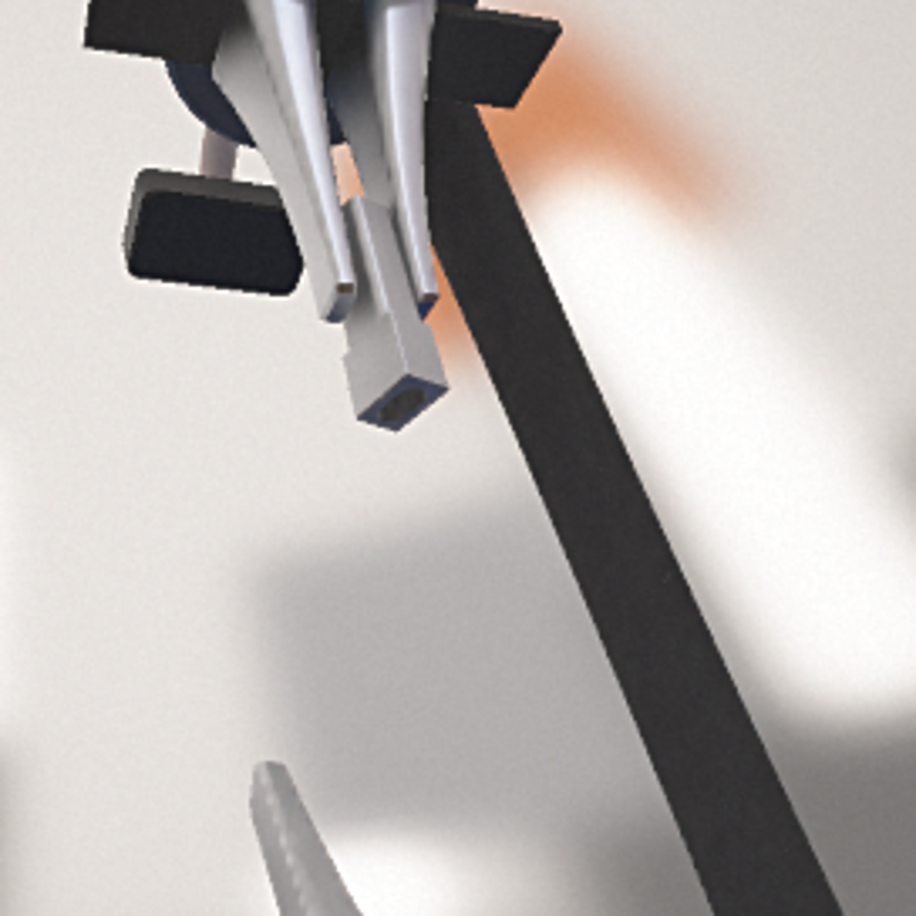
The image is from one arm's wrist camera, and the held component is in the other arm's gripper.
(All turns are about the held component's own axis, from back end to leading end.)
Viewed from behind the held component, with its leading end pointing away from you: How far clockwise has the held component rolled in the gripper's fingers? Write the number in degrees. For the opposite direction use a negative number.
-16

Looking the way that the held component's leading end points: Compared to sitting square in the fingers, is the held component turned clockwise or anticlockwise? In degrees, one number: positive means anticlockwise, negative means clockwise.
16

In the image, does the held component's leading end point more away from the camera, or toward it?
Toward
